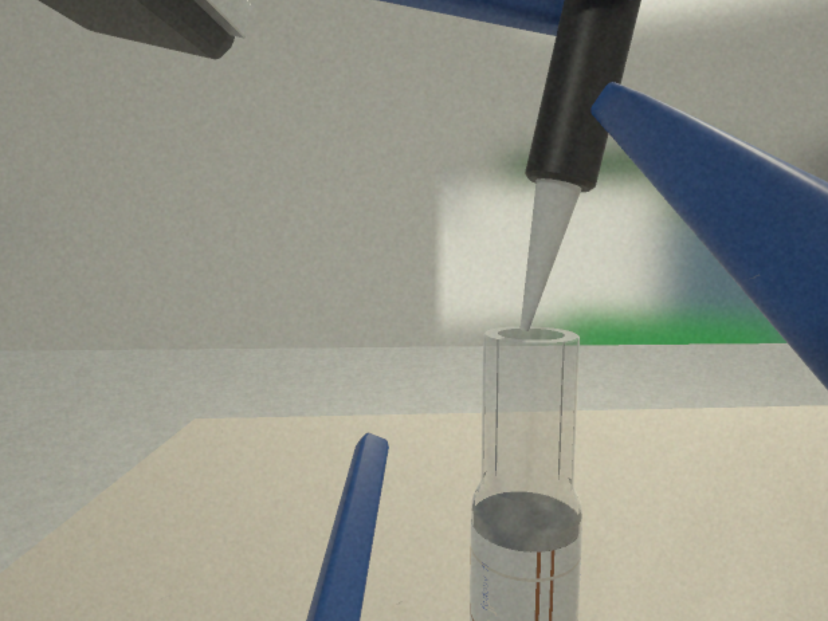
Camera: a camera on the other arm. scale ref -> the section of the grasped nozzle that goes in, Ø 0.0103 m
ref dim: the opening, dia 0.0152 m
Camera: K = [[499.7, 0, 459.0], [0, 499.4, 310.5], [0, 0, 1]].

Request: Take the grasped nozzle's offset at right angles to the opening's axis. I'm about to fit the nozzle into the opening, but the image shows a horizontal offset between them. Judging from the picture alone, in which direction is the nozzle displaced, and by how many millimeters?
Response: Left, 1.5 mm.

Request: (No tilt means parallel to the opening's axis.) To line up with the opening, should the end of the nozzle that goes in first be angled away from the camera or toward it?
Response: away

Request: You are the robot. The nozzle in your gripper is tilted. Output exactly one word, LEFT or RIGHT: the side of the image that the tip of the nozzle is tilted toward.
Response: LEFT
